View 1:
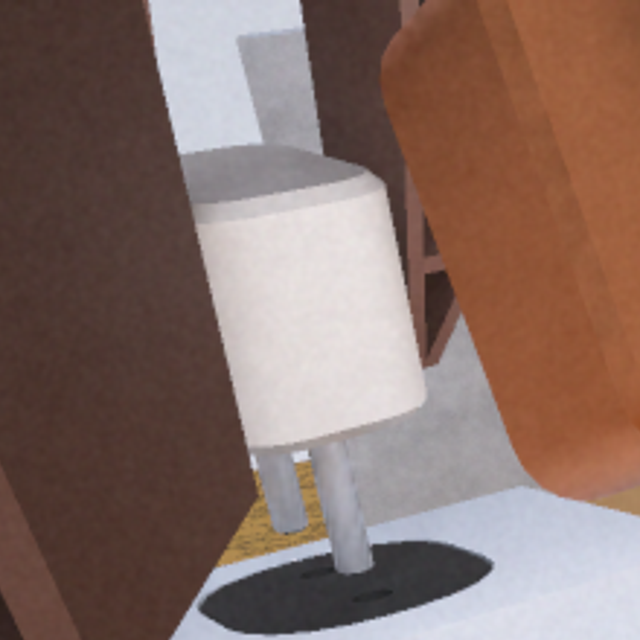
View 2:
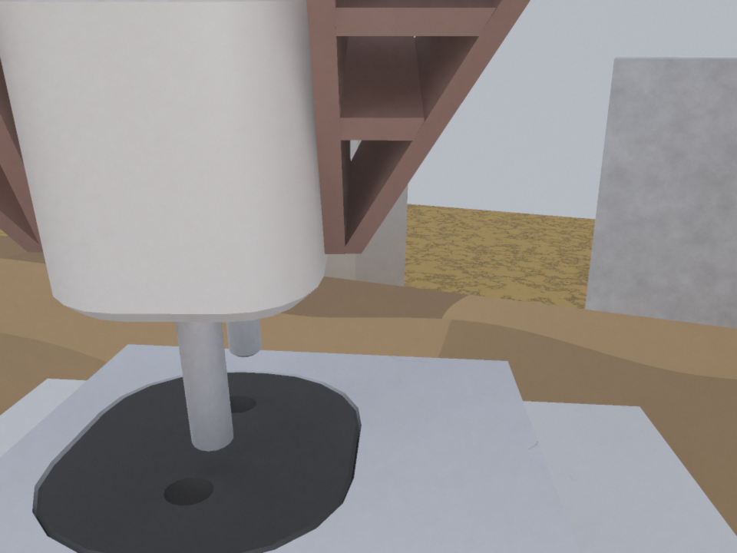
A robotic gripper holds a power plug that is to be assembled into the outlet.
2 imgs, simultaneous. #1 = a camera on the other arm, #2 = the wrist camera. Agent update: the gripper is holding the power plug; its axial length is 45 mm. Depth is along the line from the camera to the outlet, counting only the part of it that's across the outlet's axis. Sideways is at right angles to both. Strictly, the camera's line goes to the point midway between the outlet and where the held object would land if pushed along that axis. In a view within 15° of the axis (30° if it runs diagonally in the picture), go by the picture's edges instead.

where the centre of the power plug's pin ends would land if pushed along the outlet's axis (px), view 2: (232, 417)
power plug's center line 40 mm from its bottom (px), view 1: (243, 221)
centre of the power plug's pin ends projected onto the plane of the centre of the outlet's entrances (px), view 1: (330, 575)
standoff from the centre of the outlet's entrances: 3.5 mm
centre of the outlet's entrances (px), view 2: (216, 442)
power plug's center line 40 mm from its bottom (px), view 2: (195, 39)
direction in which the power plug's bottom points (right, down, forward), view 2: [0.00, 0.91, 0.41]
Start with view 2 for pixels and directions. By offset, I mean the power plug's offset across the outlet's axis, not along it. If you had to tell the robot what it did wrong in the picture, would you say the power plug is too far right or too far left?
I'd say it's too far right.
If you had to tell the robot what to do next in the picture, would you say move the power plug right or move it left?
I'd say move it left.
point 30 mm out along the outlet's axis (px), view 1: (277, 336)
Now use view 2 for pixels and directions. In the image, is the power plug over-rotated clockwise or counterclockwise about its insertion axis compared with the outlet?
counterclockwise
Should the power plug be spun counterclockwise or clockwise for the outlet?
Clockwise
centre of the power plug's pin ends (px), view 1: (323, 549)
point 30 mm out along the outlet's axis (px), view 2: (204, 176)
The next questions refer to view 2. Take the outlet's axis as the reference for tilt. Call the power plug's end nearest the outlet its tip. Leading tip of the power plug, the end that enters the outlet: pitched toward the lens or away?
Away
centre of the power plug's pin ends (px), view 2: (231, 391)
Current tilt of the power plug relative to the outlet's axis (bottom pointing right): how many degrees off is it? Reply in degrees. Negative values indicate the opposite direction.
3.3
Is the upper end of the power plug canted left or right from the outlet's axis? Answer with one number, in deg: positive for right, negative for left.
-3.3
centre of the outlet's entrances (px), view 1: (344, 583)
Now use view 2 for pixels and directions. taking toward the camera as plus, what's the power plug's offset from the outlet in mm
-5.7 mm
